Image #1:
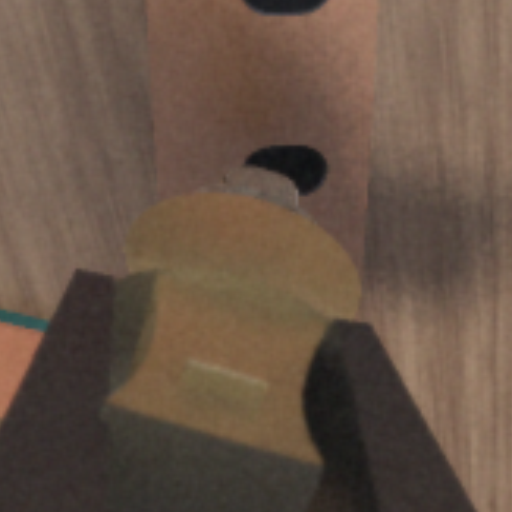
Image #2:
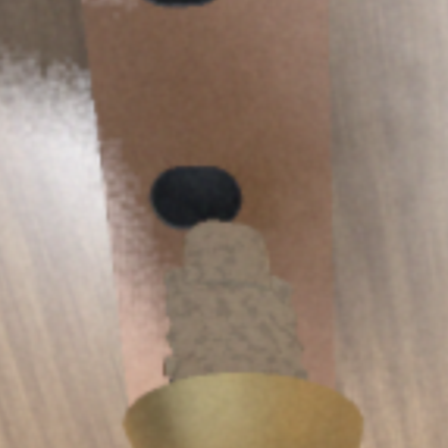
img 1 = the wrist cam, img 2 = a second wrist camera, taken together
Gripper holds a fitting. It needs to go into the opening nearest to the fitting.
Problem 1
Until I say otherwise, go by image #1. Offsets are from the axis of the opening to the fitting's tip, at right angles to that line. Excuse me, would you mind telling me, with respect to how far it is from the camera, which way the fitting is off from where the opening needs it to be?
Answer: Too near the camera
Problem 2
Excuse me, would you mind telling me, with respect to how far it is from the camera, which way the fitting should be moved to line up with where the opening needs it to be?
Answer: Farther from the camera
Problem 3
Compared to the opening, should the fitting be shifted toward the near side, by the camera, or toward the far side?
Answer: Toward the far side, 3.2 mm.
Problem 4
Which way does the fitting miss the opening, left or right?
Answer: left
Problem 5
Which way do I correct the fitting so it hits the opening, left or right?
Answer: right
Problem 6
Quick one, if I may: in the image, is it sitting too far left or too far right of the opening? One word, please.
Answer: left
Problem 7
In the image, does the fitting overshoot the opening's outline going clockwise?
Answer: Yes.
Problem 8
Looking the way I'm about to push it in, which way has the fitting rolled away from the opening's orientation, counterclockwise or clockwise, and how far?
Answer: Clockwise, 17°.
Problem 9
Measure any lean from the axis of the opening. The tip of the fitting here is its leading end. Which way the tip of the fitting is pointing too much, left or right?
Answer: It points too much to the right.
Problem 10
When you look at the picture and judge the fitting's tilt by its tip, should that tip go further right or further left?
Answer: The tip should go further left.
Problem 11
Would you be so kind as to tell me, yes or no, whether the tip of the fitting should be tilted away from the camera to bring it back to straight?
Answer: No
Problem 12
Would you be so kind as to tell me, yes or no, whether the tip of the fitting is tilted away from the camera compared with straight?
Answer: Yes
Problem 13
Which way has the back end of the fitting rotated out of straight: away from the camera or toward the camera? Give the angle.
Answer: Toward the camera, 21°
